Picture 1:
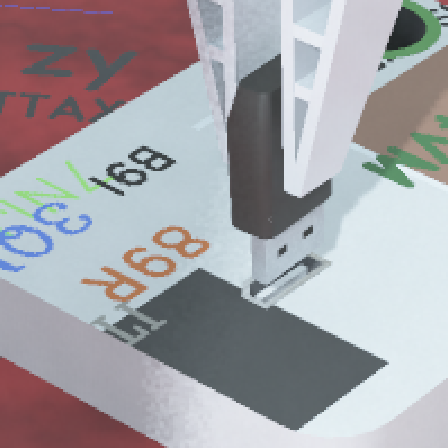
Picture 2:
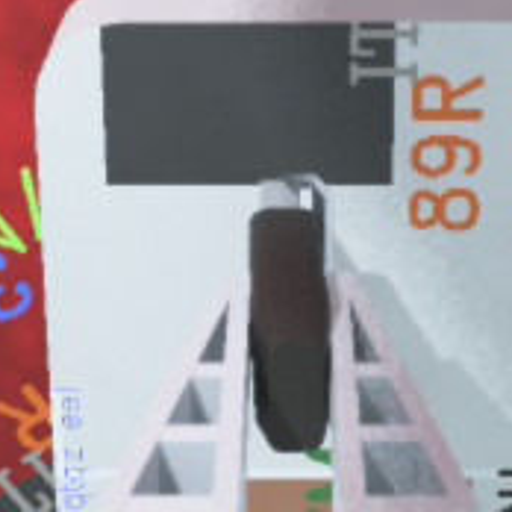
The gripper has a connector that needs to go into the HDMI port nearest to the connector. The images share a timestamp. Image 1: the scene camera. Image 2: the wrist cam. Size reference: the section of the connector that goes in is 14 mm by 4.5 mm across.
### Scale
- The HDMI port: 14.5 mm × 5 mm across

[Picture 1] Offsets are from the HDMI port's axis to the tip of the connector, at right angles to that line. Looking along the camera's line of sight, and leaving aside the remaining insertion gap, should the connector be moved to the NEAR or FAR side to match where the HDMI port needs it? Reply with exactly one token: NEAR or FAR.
FAR

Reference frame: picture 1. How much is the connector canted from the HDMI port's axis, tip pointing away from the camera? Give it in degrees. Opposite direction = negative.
0

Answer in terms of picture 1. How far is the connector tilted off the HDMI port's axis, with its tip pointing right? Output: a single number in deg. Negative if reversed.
+5

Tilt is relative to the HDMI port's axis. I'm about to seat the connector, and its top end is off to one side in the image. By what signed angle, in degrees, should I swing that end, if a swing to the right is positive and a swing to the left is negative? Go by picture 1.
5°
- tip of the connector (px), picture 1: [284, 260]
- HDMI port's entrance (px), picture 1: [282, 277]
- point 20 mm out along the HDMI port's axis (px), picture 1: [288, 167]
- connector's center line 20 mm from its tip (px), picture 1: [279, 147]
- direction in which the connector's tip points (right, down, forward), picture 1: [0.06, 0.79, 0.62]
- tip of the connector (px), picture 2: [278, 231]
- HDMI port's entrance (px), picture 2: [305, 231]
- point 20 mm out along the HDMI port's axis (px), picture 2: [308, 327]
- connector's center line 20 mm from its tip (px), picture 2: [288, 325]
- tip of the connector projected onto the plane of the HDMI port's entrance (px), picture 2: [278, 201]
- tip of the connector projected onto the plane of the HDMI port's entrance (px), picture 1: [282, 298]

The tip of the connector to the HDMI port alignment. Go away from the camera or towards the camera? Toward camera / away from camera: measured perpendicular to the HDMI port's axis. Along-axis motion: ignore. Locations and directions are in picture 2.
away

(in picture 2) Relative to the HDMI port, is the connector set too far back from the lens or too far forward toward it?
Too far forward toward the lens, 4 mm.
